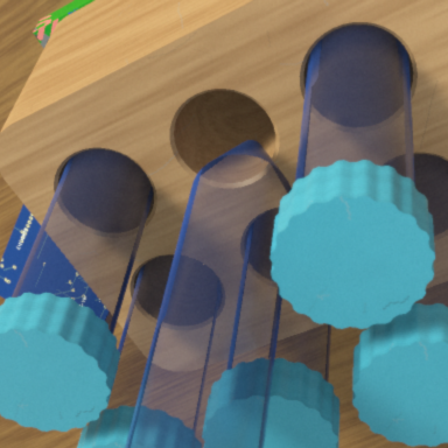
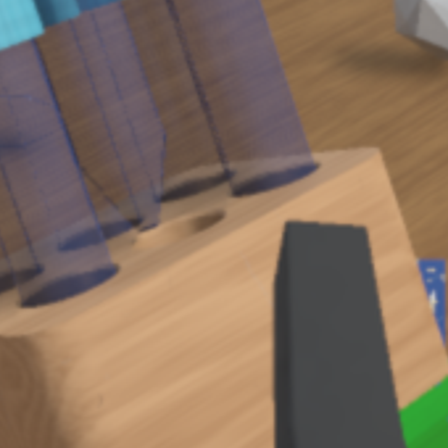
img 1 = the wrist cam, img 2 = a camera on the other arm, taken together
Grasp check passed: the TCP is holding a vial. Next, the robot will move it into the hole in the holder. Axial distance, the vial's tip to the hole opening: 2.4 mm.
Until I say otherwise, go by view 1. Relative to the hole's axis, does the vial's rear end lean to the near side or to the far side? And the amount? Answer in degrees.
far side, 0.5°

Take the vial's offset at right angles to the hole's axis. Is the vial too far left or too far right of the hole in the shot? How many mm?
Right, 6.3 mm

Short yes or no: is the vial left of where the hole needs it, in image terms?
No

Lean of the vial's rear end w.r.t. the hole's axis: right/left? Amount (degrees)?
left, 0.4°
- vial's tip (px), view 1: (251, 150)
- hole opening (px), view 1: (224, 140)
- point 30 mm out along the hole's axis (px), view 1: (207, 218)
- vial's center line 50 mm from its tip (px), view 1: (224, 294)
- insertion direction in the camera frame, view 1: [0.09, -0.71, 0.70]
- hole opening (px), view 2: (177, 229)
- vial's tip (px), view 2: (148, 228)
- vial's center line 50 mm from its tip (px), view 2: (78, 23)
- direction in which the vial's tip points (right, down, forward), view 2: [0.32, 0.94, 0.09]
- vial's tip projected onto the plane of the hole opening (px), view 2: (151, 237)
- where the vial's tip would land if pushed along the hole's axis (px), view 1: (252, 145)

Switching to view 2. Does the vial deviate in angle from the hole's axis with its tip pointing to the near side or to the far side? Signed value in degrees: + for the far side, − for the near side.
-0.4
